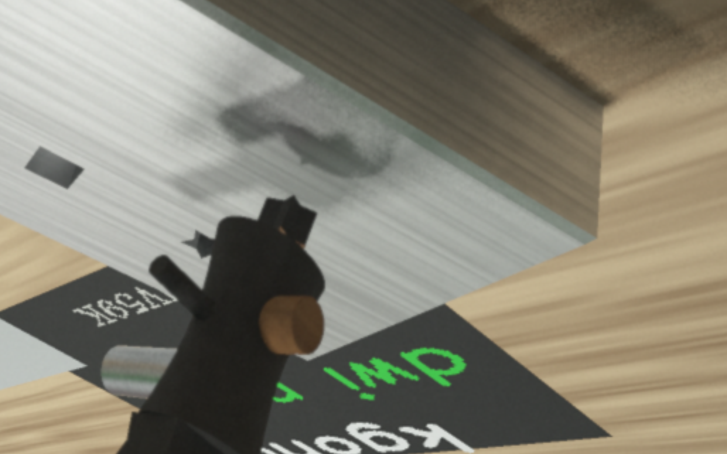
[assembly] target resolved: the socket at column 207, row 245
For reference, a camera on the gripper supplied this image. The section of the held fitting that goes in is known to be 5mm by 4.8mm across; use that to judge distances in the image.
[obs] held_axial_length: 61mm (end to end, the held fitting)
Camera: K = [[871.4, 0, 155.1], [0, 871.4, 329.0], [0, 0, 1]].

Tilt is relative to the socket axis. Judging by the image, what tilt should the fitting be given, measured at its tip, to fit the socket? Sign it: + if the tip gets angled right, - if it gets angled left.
-7.4°
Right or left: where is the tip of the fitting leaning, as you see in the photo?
right
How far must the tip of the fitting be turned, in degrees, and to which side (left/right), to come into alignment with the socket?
7.4 degrees, left
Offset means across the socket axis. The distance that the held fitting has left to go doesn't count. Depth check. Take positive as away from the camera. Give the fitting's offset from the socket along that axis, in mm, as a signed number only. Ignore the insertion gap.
-18.1
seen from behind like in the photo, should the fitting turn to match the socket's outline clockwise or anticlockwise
anticlockwise
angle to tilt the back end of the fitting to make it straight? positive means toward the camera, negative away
+2.9°
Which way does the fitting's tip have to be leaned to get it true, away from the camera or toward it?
Away
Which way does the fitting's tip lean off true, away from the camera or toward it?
Toward
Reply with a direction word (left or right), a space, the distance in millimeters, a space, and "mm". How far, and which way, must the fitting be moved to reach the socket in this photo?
left 7.5 mm
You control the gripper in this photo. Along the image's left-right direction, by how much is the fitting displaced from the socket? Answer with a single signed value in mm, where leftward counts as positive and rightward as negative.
-7.5 mm
